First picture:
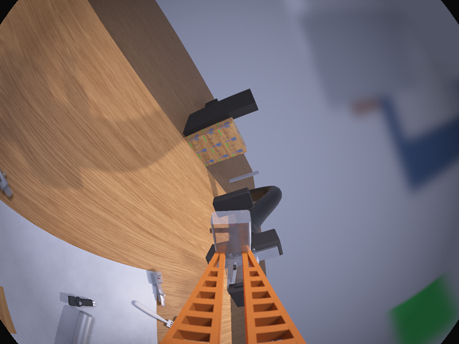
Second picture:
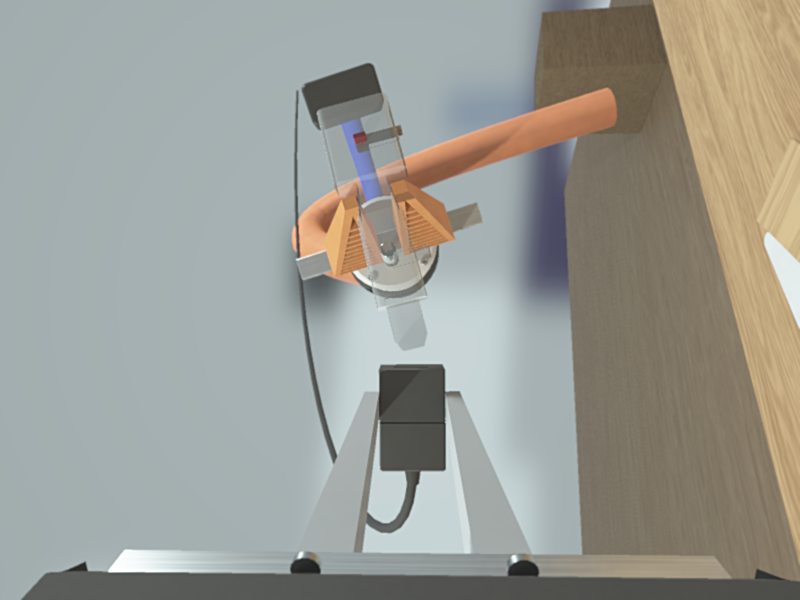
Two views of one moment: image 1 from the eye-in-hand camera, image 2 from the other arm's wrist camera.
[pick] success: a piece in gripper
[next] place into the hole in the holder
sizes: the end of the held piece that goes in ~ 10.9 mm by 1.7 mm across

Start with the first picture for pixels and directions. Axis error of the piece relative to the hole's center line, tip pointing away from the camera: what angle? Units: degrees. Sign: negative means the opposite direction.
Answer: 14
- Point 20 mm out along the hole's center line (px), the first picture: [233, 275]
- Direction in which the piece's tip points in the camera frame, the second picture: [0.24, 0.95, -0.18]

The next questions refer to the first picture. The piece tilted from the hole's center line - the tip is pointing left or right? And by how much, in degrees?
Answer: Left, 9°
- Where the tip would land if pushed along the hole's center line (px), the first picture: [238, 286]
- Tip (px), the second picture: [414, 348]
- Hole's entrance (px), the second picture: [411, 366]
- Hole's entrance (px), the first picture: [238, 286]
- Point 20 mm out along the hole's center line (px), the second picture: [411, 305]
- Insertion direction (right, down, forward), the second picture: [0.01, 1.00, 0.01]
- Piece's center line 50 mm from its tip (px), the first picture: [233, 253]
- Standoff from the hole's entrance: 6.1 mm

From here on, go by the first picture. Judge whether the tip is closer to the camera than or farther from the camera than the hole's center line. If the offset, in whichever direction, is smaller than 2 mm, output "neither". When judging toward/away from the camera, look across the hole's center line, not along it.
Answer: neither

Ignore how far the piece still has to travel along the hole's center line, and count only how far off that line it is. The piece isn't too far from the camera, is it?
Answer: Yes, it is.

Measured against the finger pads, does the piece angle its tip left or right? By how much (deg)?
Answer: Right, 3°

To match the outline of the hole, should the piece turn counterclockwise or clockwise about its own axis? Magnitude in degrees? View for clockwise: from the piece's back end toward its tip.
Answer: Counterclockwise, 1°
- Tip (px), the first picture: [236, 282]
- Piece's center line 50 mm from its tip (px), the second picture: [378, 207]
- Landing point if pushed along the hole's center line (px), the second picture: [414, 367]

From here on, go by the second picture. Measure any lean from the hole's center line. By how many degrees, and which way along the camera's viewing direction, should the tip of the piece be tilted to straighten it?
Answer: 10° away from the camera

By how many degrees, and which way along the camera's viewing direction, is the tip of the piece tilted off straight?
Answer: 10° toward the camera
